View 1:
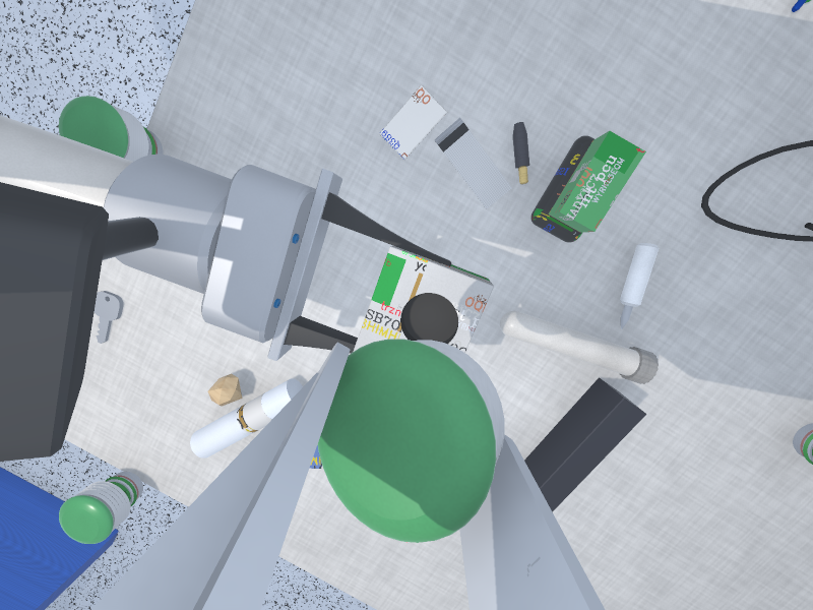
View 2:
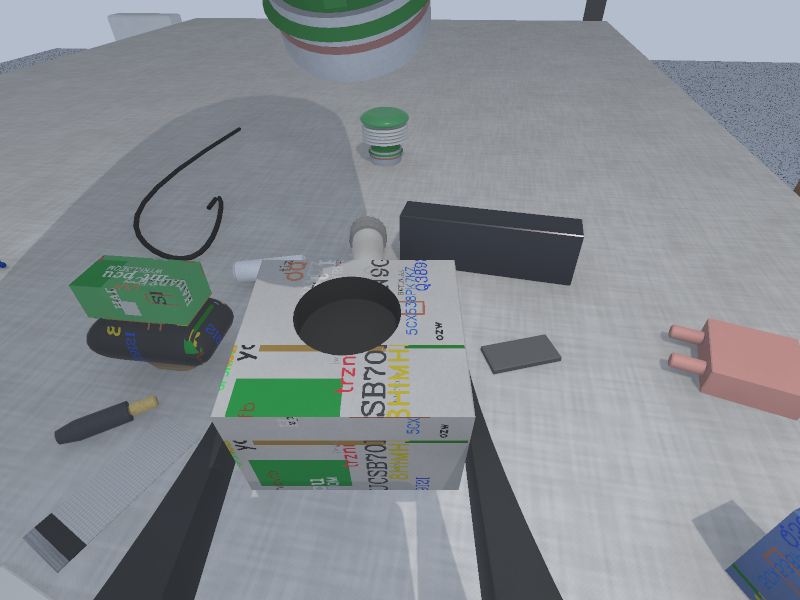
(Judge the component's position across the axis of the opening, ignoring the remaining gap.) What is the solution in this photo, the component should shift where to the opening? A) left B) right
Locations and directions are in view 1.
A

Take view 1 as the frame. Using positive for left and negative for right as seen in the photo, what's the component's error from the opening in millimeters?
-14.7 mm

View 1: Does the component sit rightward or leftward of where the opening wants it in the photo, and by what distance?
Rightward, 14.7 mm

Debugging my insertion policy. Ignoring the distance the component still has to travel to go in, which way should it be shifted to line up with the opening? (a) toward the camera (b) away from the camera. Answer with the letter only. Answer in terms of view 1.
a

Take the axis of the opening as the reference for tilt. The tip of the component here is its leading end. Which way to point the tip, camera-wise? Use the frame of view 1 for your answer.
Toward the camera.

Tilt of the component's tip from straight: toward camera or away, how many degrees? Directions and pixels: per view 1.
Away, 9.1°

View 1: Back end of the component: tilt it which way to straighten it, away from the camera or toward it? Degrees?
Away from the camera, 9.1°

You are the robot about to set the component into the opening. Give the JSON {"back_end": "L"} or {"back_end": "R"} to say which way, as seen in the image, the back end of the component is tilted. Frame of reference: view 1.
{"back_end": "L"}

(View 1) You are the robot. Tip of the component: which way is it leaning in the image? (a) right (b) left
a

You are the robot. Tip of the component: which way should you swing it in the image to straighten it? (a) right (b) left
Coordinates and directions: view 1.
b
